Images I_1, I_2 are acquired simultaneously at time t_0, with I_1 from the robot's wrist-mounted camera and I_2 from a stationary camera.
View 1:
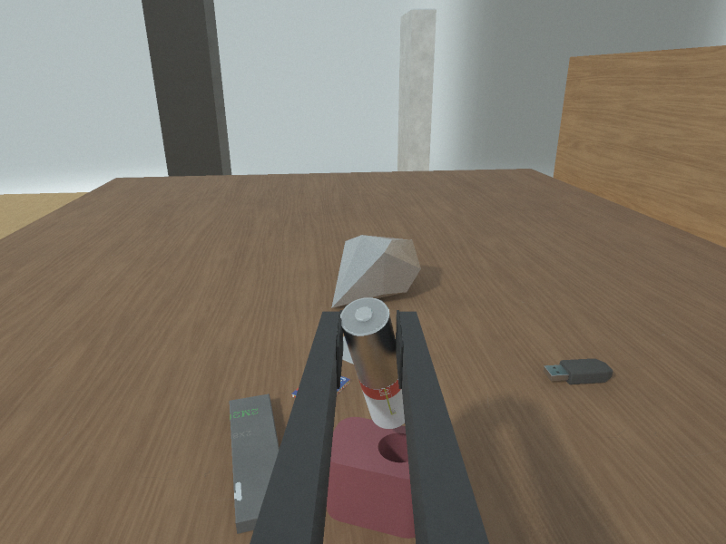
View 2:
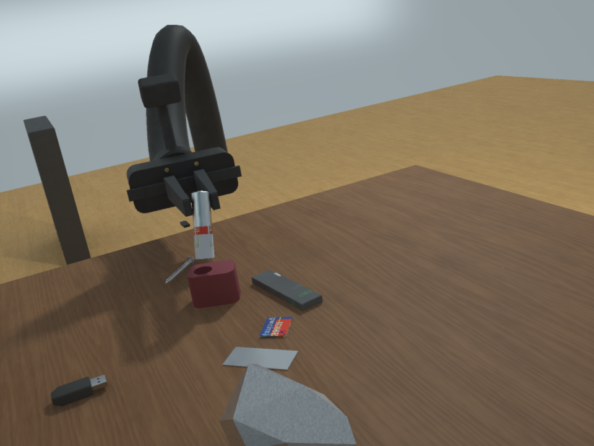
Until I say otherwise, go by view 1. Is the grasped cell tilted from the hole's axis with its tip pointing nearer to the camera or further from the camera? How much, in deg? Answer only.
22 degrees further
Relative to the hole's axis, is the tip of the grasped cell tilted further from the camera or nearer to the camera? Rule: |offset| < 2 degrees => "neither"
further
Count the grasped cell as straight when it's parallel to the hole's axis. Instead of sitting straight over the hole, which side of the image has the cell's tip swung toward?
Right
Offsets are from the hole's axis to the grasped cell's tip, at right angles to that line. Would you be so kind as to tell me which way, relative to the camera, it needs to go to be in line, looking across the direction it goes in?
Toward the camera
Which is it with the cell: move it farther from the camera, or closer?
Move it closer to the camera, 7 mm.
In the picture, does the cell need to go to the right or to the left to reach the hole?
It needs to go to the right.
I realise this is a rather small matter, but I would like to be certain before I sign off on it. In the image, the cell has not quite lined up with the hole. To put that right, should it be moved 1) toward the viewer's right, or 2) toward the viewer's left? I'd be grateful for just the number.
1
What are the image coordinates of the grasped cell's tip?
(390, 410)
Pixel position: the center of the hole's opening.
(399, 447)
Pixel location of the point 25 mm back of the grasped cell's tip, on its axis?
(381, 378)
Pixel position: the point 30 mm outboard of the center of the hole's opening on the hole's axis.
(400, 390)
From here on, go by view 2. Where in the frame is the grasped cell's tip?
(205, 258)
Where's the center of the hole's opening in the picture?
(202, 270)
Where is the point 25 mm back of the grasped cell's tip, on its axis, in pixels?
(203, 233)
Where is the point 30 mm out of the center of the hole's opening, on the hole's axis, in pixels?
(196, 242)
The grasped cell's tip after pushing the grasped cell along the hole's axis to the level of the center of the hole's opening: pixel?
(207, 272)
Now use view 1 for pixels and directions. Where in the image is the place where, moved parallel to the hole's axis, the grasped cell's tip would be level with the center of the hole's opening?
(390, 436)
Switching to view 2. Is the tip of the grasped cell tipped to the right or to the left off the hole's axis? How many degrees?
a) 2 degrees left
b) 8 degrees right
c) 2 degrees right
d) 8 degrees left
d
